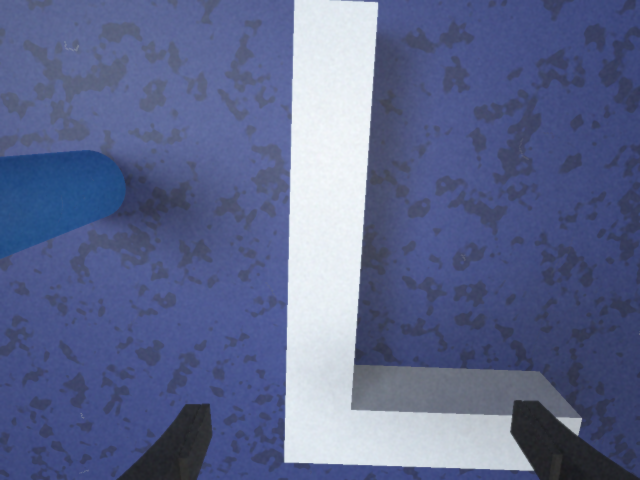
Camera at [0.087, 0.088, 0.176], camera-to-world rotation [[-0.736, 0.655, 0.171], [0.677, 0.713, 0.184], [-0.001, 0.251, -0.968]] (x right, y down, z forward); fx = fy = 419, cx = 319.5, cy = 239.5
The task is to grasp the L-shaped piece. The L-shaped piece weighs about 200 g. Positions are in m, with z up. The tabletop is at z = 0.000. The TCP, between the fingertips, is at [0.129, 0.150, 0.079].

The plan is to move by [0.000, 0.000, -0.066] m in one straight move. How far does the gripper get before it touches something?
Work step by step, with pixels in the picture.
Path of the gripper's tip: [361, 417] to [346, 313]
Height above the table: 0.079 m to 0.013 m
Nothing is in the way.
Answer: All the way

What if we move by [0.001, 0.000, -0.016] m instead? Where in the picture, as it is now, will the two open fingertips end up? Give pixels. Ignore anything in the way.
[222, 386] and [484, 384]

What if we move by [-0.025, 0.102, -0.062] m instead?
[452, 438] and [632, 436]

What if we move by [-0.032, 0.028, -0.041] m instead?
[357, 340] and [579, 338]
